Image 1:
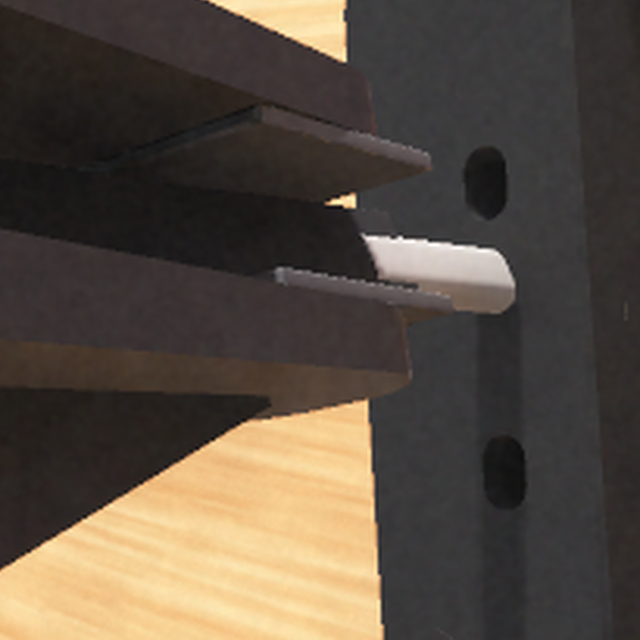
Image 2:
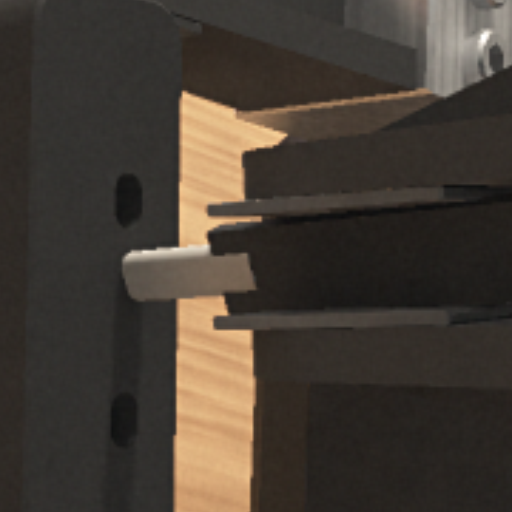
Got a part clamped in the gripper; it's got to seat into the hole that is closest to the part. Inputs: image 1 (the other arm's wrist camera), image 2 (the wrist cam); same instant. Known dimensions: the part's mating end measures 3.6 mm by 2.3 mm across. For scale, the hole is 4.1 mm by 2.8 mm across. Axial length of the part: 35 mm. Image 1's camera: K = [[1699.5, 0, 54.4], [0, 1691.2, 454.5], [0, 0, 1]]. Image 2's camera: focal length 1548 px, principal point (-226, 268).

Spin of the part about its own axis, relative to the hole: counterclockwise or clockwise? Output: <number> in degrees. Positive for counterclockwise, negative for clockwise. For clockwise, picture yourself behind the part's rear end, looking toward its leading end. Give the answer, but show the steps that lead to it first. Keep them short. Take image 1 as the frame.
Across its leading end, its midline runs from (482, 253) to (507, 310)
Matched to the hole, that would run from (493, 248) to (496, 314)
So it's rolled about 23° counterclockwise
Answer: +23
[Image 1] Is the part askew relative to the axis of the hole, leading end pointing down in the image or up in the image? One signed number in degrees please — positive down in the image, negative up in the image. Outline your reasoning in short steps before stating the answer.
Leading end at (494, 281)
30 mm back along its center line: (65, 235)
If it were straight, that would be at (70, 249)
The difference has a component of 13.0 px up in the image
At about 23.41 px/mm, that's 13.0 / 23.41 = 0.6 mm
Its rear end leans asin(0.6 / 30) = 1° that way, so its leading end points down in the image
Answer: +1
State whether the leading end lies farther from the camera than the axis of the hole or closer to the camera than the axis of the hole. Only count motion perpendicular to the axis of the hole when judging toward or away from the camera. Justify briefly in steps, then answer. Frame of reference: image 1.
Image 1: leading end at (494, 281), hole at (485, 183)
Image 2: leading end at (134, 276), hole at (128, 201)
Let g be the gap along the axis, d the offset away from image 1's camera, and s the offset downward in image 1
s ≈ 5.2 mm
In image 1 it looks -1.4 mm out along the axis: 0.6 g + 0.8 d - 0.04 s = -1.4
In image 2 it looks -0.1 mm out along the axis: 0.73 g - 0.63 d - 0.27 s = -0.1
Solving: g = 0.3 mm, d = -1.7 mm
Answer: Closer
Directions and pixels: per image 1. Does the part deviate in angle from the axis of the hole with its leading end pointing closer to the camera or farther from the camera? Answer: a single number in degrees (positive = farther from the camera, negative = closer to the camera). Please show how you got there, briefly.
Leading end at (494, 281)
30 mm back along its center line: (65, 235)
If it were straight, that would be at (70, 249)
The difference has a component of 6.7 px farther from the camera
At about 15.0 px/mm, that's 6.7 / 15.0 = 0.4 mm
Its rear end leans asin(0.4 / 30) = 1° that way, so its leading end points closer to the camera
Answer: -1
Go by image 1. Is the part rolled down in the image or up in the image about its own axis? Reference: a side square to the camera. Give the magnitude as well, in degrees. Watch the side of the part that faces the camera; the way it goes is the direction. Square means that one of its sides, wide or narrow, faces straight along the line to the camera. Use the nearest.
Up, 36°
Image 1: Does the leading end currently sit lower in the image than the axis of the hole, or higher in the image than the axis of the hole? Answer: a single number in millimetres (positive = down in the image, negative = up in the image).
+5.2
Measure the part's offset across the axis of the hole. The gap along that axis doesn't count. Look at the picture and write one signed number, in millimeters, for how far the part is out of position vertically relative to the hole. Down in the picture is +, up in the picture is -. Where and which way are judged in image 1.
+5.2 mm
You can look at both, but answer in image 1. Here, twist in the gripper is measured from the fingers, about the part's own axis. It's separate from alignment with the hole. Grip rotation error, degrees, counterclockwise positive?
+17°
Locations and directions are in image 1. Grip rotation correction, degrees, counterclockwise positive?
-17°
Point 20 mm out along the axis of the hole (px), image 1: (226, 148)
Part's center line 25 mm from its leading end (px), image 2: (450, 253)
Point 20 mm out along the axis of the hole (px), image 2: (370, 177)
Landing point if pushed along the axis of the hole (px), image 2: (131, 276)
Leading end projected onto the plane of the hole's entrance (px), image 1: (498, 281)
